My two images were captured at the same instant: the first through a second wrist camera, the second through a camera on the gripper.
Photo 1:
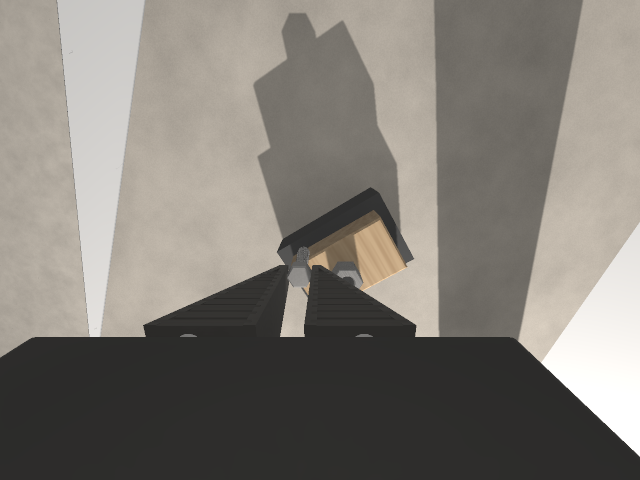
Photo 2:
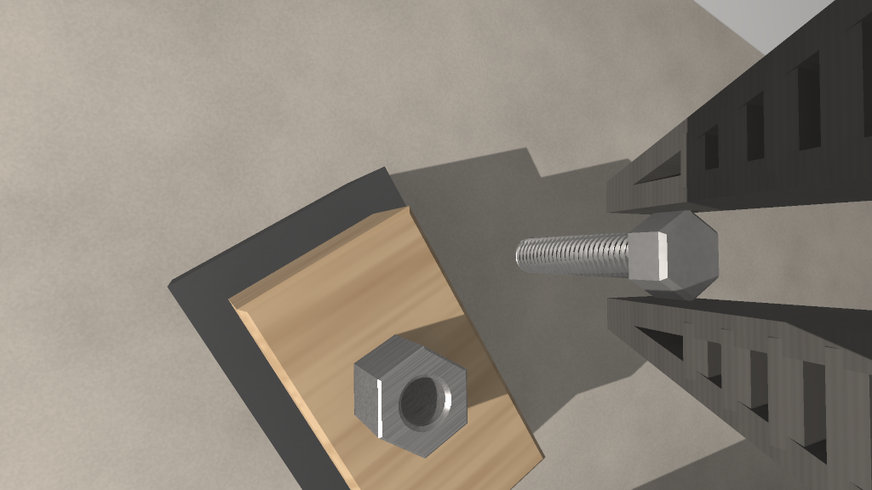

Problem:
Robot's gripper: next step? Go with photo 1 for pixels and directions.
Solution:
Move the grasped part 21.7 mm right and 19.4 mm away from the camera. Then push it straight in.
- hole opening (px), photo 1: [347, 283]
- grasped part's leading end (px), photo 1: [303, 251]
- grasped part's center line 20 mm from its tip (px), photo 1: [301, 266]
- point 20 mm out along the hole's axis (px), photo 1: [351, 301]
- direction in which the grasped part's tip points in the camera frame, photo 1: [0.00, -0.31, 0.95]
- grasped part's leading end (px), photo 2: [529, 255]
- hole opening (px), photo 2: [425, 402]
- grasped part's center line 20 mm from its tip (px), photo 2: [617, 255]
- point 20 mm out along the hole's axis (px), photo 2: [493, 445]
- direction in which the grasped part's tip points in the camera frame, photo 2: [-0.42, 0.02, 0.91]
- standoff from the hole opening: 1.6 mm
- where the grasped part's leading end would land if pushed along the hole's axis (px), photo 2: [523, 255]
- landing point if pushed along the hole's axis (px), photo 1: [303, 250]

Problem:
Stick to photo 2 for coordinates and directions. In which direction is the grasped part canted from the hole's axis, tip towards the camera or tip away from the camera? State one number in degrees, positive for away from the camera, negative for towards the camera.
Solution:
0.1
